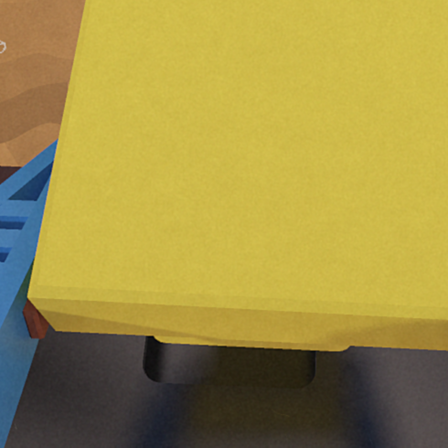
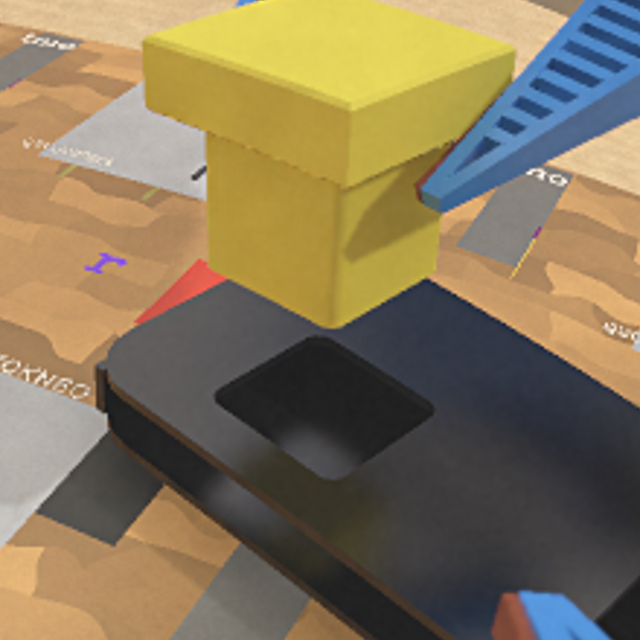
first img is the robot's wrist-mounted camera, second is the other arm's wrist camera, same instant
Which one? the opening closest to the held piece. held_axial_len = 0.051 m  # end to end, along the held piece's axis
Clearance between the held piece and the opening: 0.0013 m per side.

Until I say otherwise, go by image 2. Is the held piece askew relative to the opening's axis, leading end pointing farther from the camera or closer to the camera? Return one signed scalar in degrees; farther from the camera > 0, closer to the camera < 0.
-2
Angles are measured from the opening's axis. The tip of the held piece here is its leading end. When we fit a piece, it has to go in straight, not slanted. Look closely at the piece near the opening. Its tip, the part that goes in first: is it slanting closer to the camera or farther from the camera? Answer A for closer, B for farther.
A
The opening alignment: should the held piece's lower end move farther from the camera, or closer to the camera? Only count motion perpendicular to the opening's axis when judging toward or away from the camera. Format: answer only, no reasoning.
Closer
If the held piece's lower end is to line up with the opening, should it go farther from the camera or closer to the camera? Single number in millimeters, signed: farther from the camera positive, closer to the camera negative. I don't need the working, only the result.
-3.5
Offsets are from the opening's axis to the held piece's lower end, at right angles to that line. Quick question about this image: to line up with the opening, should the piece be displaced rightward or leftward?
It should be displaced rightward.
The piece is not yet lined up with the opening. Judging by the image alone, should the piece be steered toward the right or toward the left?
Toward the right
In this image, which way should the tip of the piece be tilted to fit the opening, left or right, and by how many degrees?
Left, 3 degrees
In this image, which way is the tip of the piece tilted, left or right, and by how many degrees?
Right, 3 degrees
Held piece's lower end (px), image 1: (257, 250)
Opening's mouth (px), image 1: (234, 300)
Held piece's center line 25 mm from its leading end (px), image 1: (267, 192)
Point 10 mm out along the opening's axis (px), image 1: (232, 286)
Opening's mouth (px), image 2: (325, 402)
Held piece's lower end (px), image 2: (322, 265)
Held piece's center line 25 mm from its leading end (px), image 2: (327, 157)
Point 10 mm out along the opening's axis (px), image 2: (330, 367)
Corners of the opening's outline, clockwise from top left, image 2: (205, 396), (318, 330), (442, 409), (332, 485)
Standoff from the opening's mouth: 33.7 mm
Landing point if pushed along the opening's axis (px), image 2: (307, 389)
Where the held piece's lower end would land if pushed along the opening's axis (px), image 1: (258, 301)
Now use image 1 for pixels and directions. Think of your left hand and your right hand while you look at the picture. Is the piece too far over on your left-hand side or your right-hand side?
It's too far over on the right-hand side.
